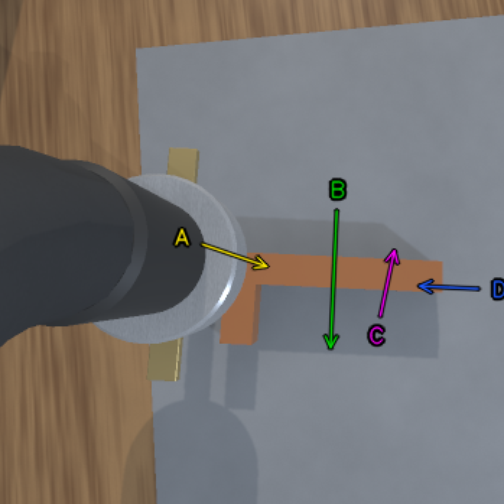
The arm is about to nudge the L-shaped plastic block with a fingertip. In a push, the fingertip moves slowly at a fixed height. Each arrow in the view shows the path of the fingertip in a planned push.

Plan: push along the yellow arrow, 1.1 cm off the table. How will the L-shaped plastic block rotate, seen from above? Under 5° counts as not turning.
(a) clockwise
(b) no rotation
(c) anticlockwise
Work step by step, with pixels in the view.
The push goes from (202, 244) to (266, 266).
In the view, it goes mostly right.
The center of mass is at (314, 281).
The push's line passes through the center of mass.
Pushing right, through the center of mass, slides it with almost no turn.
Answer: b
